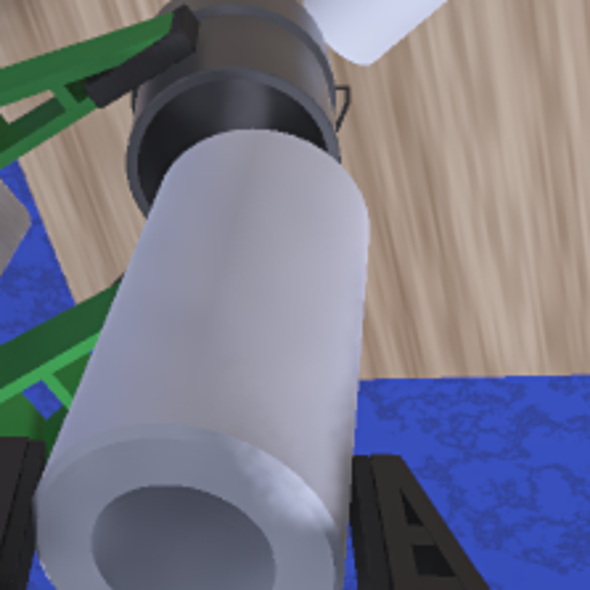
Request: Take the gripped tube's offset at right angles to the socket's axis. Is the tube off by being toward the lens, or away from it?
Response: Toward the lens, 2.5 mm.

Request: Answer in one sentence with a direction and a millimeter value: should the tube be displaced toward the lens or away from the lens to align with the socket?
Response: It should be displaced 2.5 mm away from the lens.

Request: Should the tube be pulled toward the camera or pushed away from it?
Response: pushed

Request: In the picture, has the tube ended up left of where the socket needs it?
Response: No

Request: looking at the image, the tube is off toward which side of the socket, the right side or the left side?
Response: the right side

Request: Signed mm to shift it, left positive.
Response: 4.5 mm

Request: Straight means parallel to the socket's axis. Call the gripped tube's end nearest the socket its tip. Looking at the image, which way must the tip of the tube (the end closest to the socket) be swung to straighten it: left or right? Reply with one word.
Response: left

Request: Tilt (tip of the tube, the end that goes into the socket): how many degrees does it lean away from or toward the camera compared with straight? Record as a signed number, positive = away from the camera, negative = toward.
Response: -2°
